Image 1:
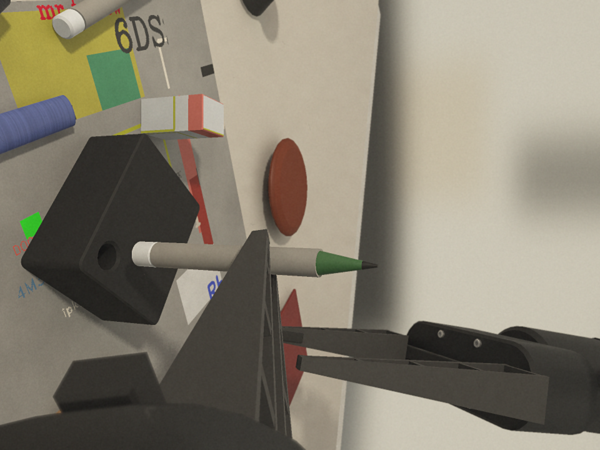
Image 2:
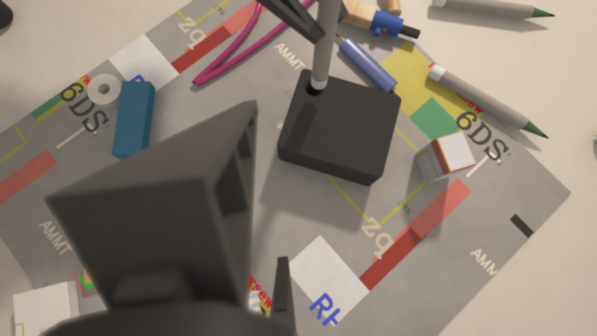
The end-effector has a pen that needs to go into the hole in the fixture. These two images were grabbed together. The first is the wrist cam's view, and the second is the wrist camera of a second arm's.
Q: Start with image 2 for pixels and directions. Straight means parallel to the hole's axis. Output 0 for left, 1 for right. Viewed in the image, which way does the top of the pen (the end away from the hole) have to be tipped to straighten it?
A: 1
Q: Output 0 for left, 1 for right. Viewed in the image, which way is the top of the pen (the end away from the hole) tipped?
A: 0
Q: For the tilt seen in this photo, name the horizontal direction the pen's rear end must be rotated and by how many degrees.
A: Right, 1.6°
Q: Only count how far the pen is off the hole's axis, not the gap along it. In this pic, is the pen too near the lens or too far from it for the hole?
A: Too near
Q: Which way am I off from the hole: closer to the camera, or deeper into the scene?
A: Closer to the camera.
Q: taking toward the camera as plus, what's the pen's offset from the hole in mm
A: +2 mm
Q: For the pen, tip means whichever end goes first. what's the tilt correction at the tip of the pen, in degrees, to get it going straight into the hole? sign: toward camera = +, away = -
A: -2.4°
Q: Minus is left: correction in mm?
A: -3 mm
